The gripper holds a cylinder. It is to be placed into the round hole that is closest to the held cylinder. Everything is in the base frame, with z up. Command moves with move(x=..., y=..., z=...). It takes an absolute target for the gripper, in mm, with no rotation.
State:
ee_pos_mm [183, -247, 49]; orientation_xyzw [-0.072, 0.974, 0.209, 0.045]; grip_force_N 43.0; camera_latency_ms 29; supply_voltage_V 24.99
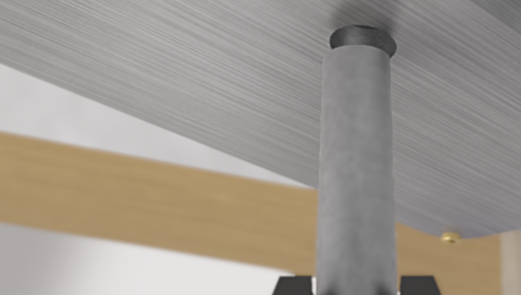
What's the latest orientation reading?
[-0.072, 0.974, 0.209, 0.045]

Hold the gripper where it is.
move(x=183, y=-247, z=49)

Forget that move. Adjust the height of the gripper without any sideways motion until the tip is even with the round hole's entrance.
move(x=183, y=-247, z=46)
